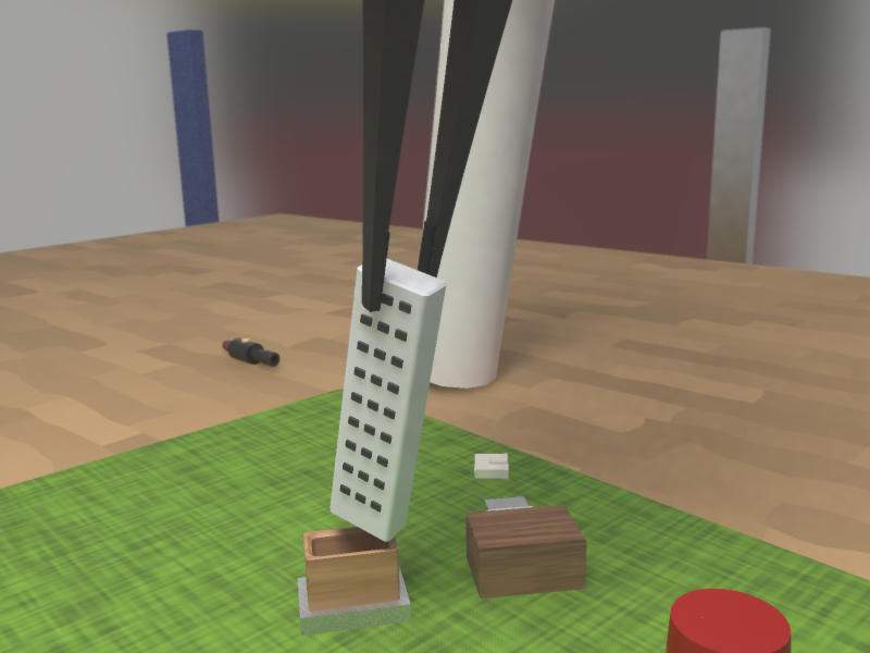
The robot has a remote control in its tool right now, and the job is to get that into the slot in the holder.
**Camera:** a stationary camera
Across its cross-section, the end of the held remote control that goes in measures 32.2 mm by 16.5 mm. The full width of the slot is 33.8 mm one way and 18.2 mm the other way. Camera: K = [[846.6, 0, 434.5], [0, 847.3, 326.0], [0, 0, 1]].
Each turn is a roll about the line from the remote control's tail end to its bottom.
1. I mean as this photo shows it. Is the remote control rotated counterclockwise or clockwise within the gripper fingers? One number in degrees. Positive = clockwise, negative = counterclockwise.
-21
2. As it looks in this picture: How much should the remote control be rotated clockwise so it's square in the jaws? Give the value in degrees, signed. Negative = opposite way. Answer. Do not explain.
21
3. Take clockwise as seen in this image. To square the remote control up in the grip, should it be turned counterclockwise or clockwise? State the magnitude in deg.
21° clockwise
